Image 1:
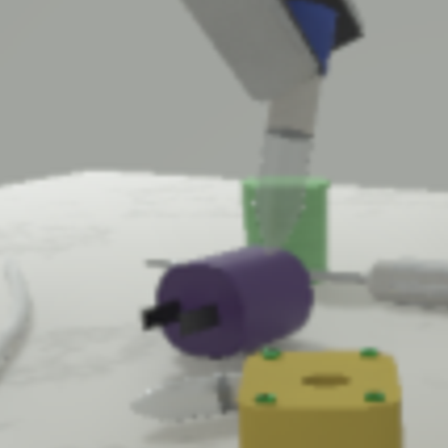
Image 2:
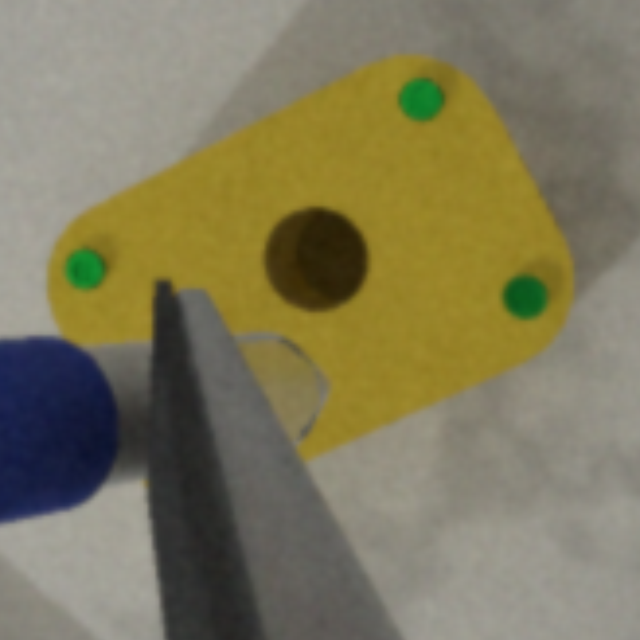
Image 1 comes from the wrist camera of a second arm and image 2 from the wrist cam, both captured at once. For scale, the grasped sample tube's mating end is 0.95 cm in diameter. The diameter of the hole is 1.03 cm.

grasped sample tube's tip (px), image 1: (271, 252)
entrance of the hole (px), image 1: (326, 380)
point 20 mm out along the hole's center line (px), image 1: (324, 282)
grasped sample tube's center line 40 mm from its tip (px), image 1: (301, 52)
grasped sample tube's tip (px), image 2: (317, 385)
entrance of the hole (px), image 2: (315, 259)
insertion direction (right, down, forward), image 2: [0.31, 0.05, 0.95]
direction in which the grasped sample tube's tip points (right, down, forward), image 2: [0.62, 0.05, 0.78]
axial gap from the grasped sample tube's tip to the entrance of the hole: 25.9 mm
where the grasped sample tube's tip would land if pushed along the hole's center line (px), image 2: (355, 358)
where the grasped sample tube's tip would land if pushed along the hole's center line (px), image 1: (275, 380)

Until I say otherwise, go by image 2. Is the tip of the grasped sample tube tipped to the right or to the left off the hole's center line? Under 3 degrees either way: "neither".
right

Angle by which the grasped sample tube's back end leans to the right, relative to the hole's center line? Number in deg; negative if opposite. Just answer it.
-20

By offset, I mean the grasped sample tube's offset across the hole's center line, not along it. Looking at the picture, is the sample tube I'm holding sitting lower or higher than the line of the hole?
lower

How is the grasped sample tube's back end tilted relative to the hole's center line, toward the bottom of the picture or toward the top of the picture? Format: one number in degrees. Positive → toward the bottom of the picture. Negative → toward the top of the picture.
-1

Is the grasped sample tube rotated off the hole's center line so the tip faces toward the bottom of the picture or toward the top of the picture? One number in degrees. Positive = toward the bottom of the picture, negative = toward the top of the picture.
1
